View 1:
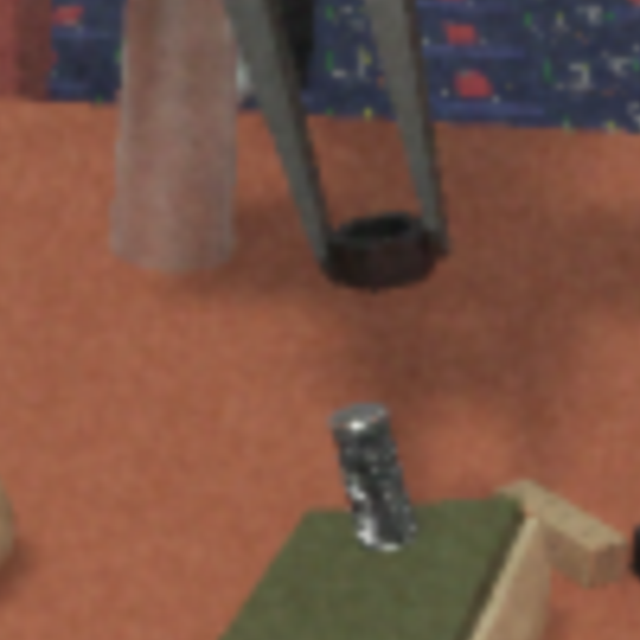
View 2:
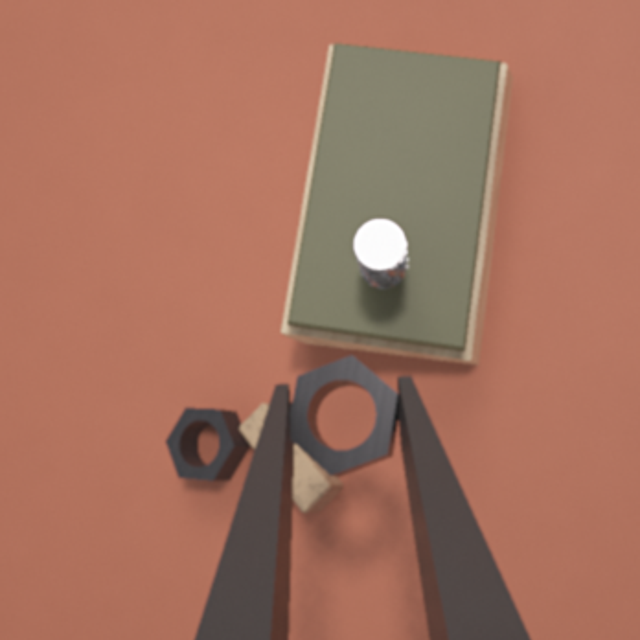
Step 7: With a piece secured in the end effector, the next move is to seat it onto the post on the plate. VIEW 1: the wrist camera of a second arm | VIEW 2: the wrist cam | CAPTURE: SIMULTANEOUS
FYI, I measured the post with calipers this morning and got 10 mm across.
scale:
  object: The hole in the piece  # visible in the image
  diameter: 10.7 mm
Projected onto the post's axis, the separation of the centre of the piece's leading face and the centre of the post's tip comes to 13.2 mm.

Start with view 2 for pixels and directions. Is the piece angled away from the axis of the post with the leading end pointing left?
no

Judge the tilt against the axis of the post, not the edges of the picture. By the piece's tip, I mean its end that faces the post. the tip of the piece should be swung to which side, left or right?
left

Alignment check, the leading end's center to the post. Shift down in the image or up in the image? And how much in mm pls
up, 31.9 mm

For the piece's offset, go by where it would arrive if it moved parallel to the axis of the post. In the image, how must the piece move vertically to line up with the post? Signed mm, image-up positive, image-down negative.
+31.9 mm

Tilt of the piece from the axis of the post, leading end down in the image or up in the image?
down

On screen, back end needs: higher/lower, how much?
Lower, 5°

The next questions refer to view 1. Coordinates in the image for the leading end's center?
(387, 273)

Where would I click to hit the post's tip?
(356, 413)

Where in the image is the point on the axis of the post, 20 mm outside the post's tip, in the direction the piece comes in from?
(327, 298)

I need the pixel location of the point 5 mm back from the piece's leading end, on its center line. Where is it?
(382, 247)

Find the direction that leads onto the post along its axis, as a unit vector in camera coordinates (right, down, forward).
[0.28, 0.95, 0.17]

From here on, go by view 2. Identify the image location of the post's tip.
(379, 244)

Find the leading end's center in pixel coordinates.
(349, 419)

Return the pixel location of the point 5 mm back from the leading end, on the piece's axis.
(344, 416)

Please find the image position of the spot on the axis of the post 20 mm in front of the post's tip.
(375, 218)

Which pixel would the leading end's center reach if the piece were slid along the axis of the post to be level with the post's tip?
(354, 419)

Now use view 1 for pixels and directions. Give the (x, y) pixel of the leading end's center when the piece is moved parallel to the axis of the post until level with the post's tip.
(404, 343)
